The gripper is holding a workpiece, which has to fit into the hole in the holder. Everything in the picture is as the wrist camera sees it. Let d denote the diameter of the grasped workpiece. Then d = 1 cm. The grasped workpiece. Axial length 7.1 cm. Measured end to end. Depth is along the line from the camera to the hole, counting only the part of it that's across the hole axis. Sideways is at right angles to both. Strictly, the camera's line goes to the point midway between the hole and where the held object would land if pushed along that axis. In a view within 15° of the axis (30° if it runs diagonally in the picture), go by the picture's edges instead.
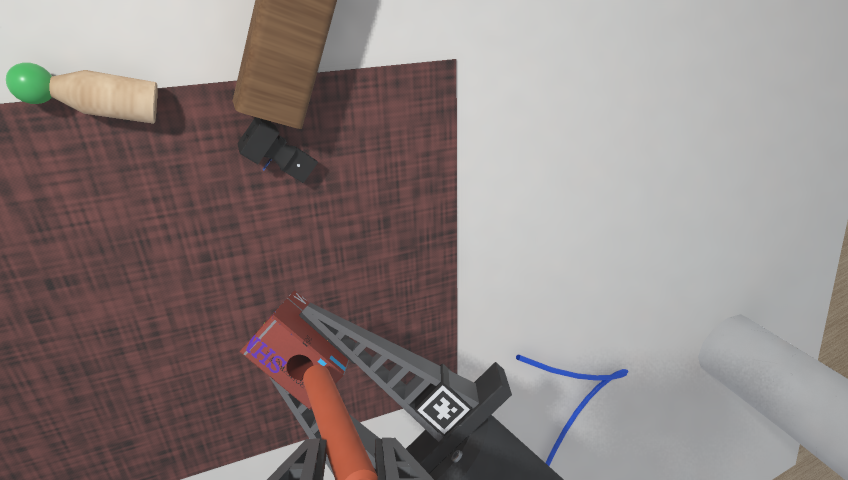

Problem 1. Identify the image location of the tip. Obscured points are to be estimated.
[316, 376]

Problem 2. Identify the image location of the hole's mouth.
[300, 367]

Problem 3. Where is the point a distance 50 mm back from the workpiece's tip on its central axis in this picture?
[343, 446]

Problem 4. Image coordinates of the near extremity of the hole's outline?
[305, 356]

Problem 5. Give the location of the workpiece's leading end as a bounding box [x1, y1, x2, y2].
[306, 367, 325, 385]

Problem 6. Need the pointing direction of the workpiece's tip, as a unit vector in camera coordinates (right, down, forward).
[-0.34, -0.14, 0.93]

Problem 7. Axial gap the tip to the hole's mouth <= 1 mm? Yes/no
no

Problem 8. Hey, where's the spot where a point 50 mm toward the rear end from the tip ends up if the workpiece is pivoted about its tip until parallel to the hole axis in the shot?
[279, 458]

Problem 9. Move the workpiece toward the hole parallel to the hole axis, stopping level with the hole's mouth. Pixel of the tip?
[319, 368]

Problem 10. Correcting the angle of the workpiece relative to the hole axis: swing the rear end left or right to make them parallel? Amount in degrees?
left, 17°

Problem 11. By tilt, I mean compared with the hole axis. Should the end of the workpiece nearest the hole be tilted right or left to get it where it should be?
right

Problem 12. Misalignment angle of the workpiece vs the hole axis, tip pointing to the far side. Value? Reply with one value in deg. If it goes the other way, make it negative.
12

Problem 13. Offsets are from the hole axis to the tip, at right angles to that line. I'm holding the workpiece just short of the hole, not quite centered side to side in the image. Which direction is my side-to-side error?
Rightward.

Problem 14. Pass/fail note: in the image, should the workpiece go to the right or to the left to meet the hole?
To the left

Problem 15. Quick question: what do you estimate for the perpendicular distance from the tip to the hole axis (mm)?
7.6 mm
